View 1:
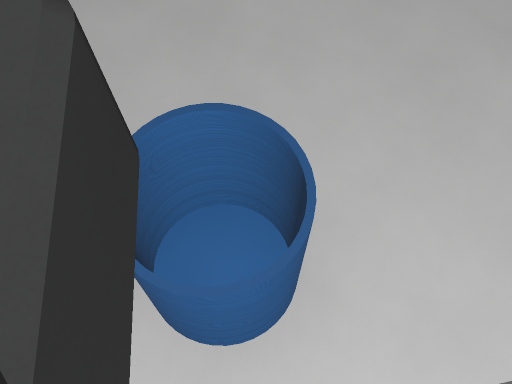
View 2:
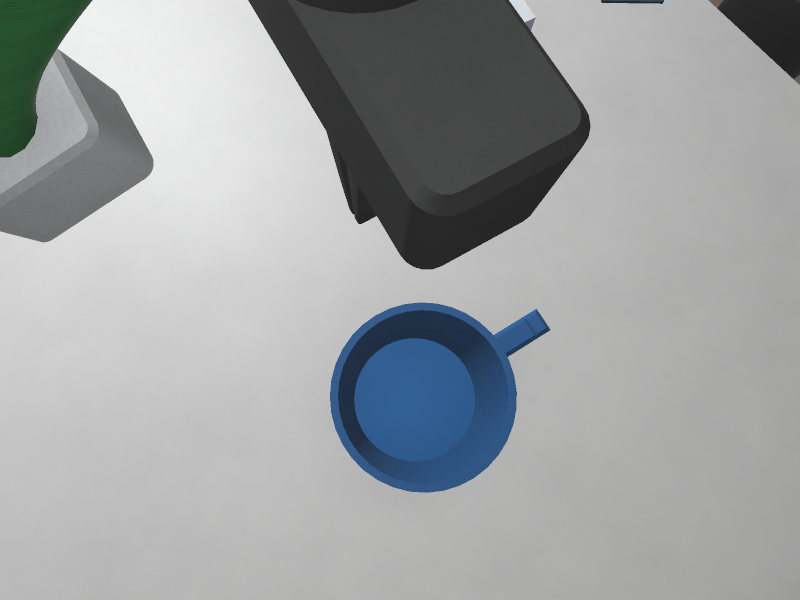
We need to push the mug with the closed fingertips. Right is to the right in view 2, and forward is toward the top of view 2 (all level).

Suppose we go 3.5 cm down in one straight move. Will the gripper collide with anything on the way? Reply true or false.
false
